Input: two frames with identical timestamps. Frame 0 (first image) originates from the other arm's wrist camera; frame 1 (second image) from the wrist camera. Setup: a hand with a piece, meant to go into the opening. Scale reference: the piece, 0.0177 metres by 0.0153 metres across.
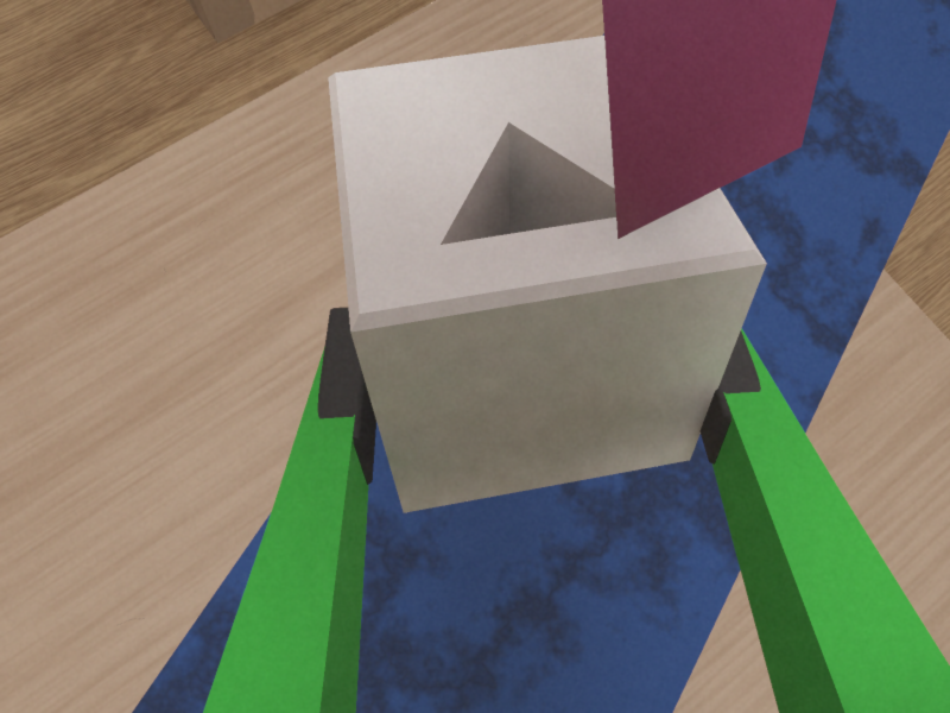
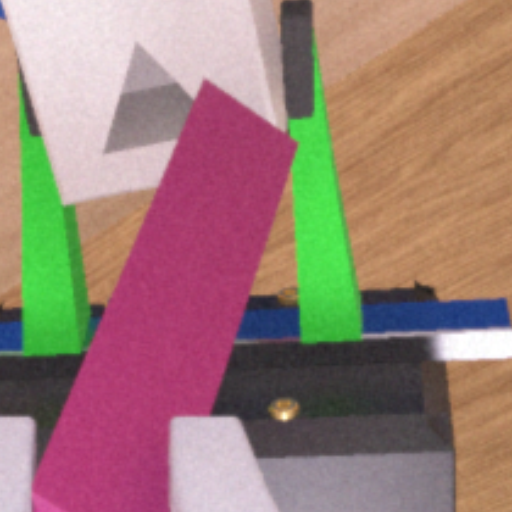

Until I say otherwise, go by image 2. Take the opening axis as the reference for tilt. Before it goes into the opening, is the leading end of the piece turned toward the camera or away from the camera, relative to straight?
toward

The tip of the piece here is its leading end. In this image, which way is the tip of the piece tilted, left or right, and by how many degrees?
Right, 8 degrees

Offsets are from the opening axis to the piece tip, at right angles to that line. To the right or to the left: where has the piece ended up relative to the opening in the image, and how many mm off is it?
To the right, 12.8 mm

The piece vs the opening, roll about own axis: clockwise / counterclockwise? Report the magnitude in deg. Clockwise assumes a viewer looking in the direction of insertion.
counterclockwise, 13°

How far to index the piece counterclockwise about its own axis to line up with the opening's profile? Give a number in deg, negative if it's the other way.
-13
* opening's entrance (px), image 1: (532, 189)
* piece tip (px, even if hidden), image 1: (676, 164)
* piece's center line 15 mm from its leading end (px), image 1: (682, 12)
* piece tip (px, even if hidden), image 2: (235, 129)
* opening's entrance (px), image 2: (154, 109)
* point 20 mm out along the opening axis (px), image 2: (143, 164)
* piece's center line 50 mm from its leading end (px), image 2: (158, 328)
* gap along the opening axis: 0.0039 m
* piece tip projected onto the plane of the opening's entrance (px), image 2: (236, 119)
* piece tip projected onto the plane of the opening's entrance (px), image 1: (669, 198)
